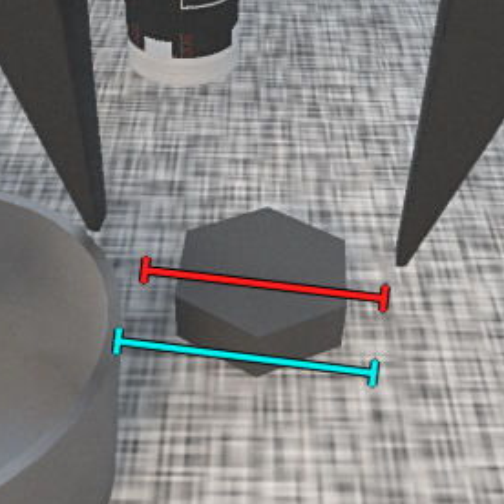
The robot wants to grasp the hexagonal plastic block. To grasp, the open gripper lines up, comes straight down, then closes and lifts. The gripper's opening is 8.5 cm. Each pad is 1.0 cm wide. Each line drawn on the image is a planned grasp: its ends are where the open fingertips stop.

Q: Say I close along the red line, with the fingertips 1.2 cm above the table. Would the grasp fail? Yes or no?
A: No
